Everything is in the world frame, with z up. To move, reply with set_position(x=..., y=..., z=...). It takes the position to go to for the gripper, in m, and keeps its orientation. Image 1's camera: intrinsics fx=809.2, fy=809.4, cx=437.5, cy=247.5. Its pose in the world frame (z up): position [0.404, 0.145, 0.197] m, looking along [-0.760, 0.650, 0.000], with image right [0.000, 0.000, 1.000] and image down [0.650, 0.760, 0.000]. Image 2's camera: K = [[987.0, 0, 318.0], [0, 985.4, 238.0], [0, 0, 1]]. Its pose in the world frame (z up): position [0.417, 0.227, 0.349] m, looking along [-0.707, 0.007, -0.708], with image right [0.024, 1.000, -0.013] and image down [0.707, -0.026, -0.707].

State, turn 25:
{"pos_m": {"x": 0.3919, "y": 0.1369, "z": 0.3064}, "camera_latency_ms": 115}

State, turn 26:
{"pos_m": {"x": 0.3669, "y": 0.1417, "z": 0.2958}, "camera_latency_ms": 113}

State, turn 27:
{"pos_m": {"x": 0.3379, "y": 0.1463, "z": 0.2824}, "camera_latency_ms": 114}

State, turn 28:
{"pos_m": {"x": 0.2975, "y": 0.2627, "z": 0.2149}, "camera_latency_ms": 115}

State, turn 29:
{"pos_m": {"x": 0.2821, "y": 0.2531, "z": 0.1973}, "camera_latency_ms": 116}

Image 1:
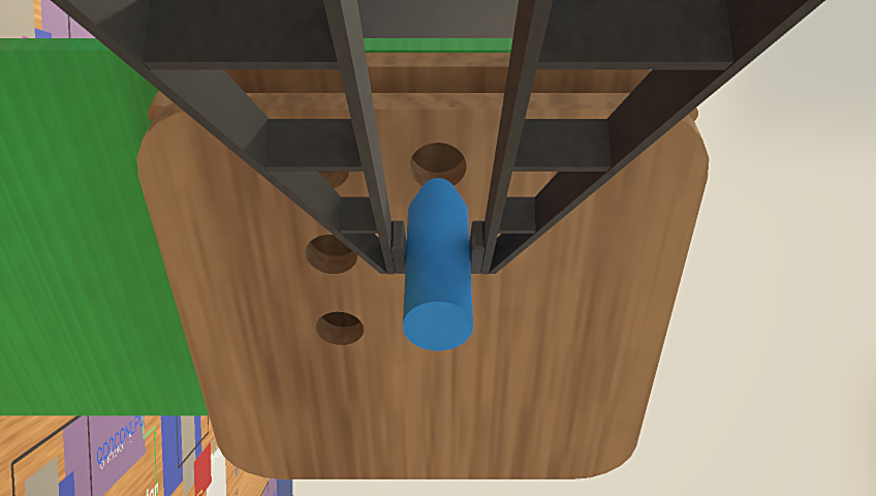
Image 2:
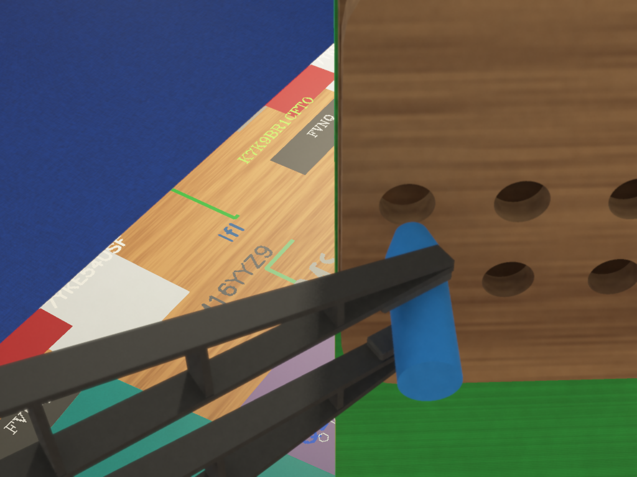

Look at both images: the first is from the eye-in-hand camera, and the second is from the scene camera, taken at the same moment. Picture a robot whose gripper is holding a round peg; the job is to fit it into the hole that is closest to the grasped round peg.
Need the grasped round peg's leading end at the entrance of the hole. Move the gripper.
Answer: set_position(x=0.2728, y=0.2530, z=0.1973)

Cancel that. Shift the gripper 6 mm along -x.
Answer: set_position(x=0.2761, y=0.2531, z=0.1973)

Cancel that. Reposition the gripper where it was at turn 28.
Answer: set_position(x=0.2975, y=0.2627, z=0.2149)
